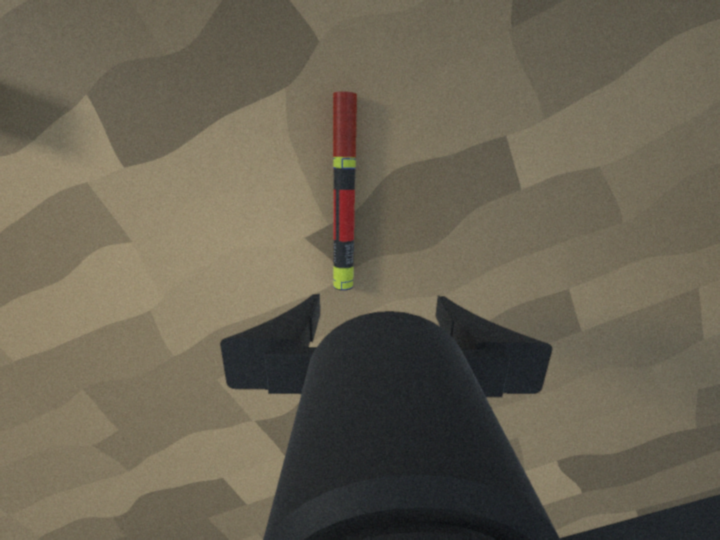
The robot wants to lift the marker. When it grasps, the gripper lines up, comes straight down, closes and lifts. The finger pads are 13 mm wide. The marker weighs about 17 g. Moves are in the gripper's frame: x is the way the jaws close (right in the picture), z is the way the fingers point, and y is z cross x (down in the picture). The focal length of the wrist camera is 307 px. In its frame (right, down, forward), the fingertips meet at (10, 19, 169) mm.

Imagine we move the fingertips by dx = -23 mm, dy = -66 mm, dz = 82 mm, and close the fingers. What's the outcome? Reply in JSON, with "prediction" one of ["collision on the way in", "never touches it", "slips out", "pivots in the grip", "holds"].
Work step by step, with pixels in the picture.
Open fingertips: (300, 173) and (387, 174)
Their height above the table: 6 mm
Way in: clear.
The fingers overlap it by 10 mm from their tips.
Width at the pads: 15 mm
Once gripped, the pads press on it head-on.
Weight: about 17 g
Center of mass: (344, 199), 18 mm horizontally from the middle of where it's gripped
The pads can hold that.
Answer: {"prediction": "holds"}

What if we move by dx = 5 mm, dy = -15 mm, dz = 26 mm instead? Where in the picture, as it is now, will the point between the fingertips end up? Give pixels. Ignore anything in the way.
(385, 264)

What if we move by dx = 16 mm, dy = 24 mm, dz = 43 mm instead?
(396, 309)

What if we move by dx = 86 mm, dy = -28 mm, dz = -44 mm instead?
(610, 293)

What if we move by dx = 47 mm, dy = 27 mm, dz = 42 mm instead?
(439, 314)

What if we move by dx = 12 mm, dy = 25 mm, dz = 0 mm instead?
(396, 345)

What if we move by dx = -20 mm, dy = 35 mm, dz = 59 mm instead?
(347, 311)

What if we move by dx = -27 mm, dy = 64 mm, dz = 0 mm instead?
(330, 397)

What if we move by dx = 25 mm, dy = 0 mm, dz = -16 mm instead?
(429, 320)
